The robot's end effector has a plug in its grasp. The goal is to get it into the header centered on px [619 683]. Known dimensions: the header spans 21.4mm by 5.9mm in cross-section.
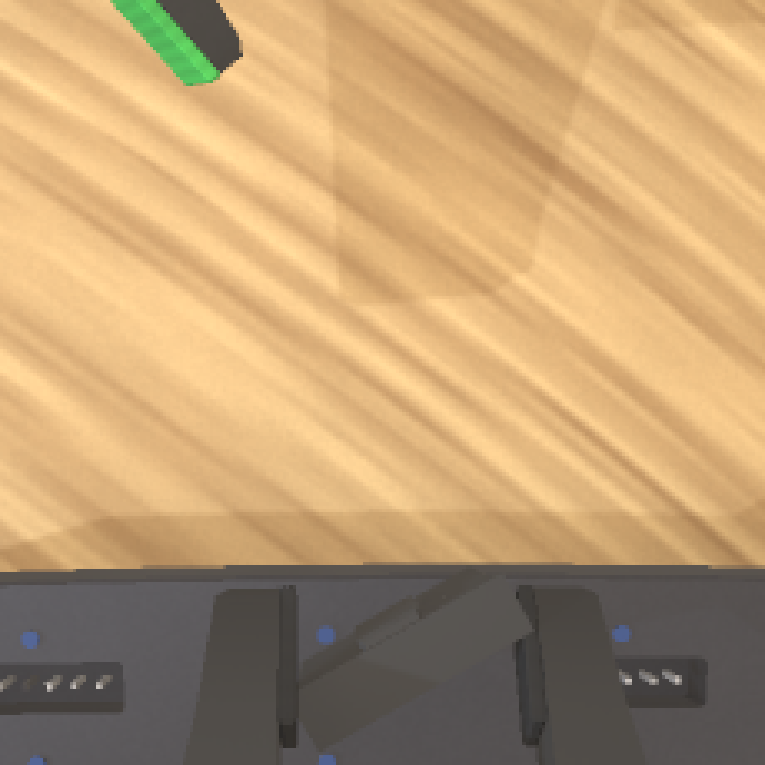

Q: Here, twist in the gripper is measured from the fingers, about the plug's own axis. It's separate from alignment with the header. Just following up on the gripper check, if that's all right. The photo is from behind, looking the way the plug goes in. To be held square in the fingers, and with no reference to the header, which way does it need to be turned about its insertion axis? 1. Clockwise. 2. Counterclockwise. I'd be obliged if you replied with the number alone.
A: 1
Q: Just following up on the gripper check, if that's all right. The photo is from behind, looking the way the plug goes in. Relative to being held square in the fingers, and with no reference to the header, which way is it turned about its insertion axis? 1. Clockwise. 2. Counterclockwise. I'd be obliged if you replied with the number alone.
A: 2
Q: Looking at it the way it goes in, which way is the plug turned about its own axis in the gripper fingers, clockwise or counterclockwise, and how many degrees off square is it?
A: 30° counterclockwise
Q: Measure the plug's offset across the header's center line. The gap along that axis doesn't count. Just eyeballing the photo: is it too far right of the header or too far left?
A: It's too far left.
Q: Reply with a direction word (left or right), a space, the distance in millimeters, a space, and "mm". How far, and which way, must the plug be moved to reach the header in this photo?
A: right 26.3 mm
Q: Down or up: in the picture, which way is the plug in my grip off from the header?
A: up
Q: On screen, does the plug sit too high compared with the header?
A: Yes
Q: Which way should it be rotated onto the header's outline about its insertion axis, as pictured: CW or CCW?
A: CW
